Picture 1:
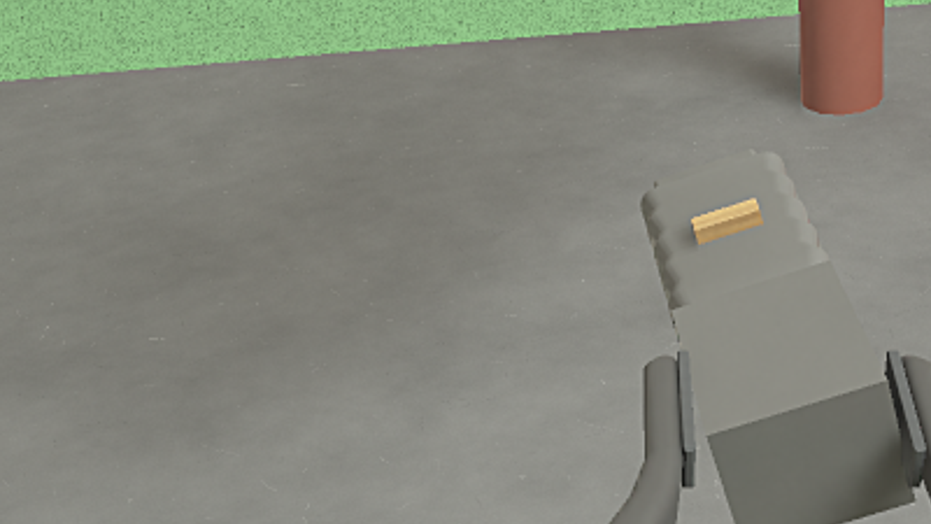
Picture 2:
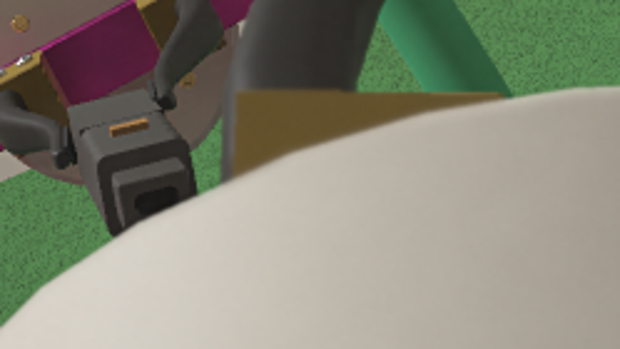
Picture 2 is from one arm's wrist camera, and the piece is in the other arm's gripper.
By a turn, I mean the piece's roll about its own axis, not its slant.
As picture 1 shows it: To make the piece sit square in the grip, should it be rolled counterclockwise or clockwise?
Clockwise

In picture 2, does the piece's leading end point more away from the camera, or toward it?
Toward

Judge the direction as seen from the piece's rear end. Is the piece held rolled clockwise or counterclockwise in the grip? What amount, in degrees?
Counterclockwise, 17°
